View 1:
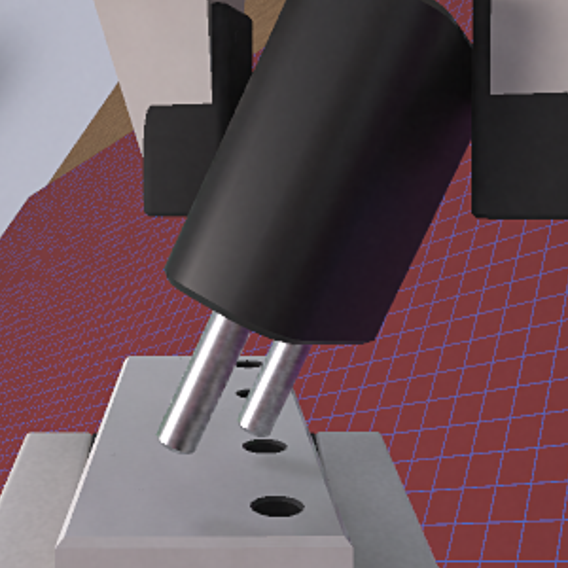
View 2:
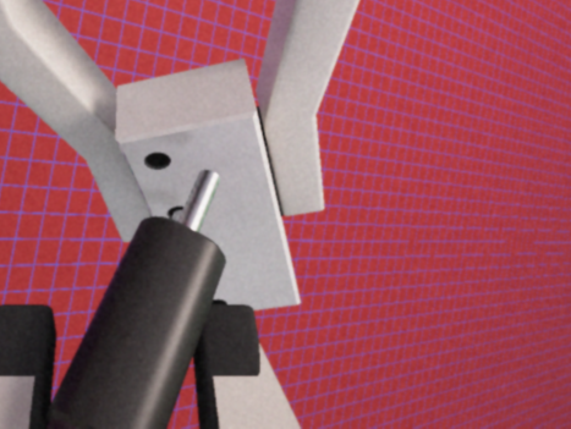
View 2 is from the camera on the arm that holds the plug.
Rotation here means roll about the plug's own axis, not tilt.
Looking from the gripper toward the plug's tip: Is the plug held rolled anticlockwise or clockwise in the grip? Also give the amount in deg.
12° clockwise
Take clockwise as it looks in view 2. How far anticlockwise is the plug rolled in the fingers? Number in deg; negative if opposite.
-12
